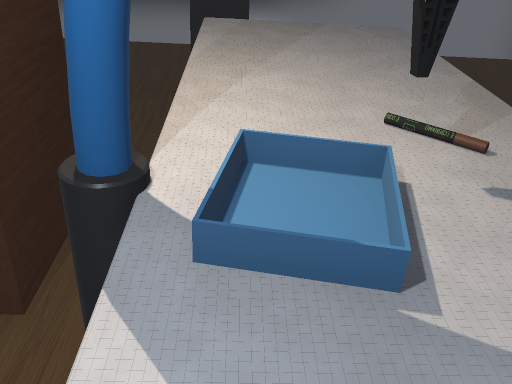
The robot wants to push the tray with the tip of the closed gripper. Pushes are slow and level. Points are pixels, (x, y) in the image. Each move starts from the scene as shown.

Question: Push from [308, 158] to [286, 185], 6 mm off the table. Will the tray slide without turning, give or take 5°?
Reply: No

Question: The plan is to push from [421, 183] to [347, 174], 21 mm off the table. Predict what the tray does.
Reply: It slides, and turns counterclockwise by about 15° (seen from above).

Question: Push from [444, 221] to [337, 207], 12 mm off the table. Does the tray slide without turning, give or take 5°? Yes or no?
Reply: Yes

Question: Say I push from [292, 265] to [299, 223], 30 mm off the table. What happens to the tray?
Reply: It slides along with almost no turn.

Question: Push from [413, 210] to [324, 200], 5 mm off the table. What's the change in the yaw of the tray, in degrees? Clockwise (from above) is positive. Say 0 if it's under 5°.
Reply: -14

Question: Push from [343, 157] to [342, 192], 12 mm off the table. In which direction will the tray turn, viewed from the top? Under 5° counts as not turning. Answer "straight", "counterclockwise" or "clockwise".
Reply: clockwise

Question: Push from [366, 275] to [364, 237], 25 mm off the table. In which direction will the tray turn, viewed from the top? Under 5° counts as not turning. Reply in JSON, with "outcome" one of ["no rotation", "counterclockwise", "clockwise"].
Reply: {"outcome": "counterclockwise"}

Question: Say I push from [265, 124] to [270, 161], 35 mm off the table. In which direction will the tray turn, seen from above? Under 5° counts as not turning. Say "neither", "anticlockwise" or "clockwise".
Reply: anticlockwise
